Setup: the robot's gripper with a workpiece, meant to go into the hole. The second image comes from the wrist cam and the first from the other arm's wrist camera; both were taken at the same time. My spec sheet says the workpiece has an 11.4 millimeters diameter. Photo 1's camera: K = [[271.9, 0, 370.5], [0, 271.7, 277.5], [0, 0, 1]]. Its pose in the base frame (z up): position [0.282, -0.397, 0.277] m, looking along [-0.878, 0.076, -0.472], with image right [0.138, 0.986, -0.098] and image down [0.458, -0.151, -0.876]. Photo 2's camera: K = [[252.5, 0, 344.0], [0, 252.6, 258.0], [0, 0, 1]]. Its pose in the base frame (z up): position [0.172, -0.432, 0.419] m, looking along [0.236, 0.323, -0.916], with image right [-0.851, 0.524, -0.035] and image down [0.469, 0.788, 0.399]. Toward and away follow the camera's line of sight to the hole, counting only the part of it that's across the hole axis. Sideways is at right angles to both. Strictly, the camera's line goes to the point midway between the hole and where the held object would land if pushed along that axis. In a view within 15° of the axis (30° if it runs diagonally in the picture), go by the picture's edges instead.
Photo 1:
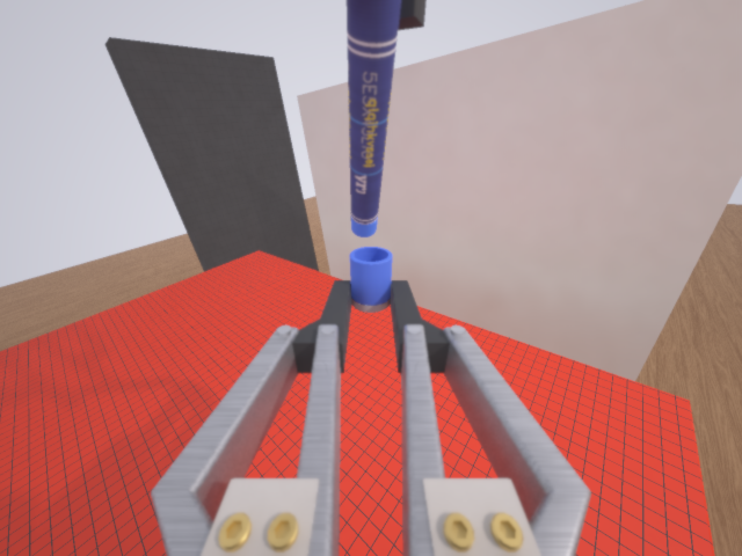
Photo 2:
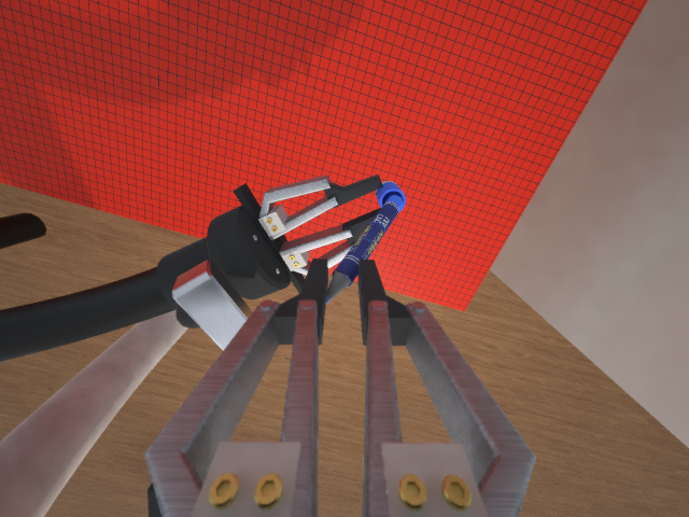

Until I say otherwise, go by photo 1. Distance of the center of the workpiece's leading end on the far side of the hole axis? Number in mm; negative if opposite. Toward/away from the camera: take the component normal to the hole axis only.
1.4

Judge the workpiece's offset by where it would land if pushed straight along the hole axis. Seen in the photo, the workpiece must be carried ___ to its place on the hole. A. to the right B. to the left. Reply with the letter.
A

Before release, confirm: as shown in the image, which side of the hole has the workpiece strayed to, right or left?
Left

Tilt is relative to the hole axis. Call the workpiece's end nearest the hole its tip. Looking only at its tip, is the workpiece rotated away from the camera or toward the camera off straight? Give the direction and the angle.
Away from the camera, 33°
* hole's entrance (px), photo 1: (371, 254)
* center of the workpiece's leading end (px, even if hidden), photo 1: (363, 228)
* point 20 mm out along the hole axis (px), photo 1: (371, 211)
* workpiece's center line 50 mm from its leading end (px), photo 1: (368, 117)
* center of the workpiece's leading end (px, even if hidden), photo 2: (396, 201)
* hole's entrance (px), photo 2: (392, 201)
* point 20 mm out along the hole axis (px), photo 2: (397, 210)
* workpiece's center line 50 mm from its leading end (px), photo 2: (365, 244)
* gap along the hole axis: 11.9 mm
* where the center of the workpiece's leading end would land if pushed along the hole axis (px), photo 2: (393, 197)
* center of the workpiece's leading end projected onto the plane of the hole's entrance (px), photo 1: (364, 253)

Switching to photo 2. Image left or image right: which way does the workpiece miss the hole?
Image right
